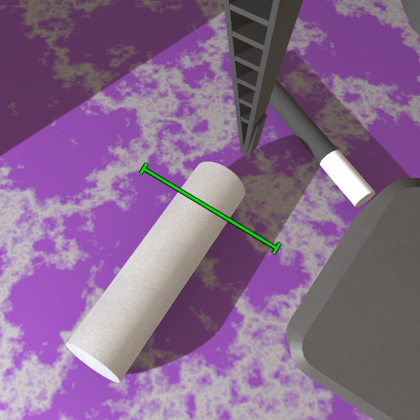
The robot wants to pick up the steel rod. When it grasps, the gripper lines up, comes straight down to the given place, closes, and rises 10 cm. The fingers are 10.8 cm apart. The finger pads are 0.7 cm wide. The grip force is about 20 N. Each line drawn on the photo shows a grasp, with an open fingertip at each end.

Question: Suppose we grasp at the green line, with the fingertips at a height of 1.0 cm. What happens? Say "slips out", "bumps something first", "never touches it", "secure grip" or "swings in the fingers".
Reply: swings in the fingers
